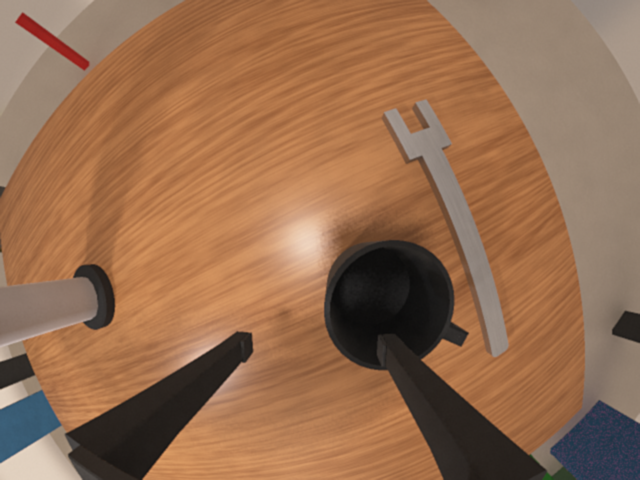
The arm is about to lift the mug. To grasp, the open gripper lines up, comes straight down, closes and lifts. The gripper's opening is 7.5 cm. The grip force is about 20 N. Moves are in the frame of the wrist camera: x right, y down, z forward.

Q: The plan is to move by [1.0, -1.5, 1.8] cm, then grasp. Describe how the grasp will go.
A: It's held firmly, and lifts cleanly.

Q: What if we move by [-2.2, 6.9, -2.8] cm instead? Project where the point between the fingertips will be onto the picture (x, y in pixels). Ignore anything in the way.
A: [277, 456]

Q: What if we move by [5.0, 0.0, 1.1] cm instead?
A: [392, 336]
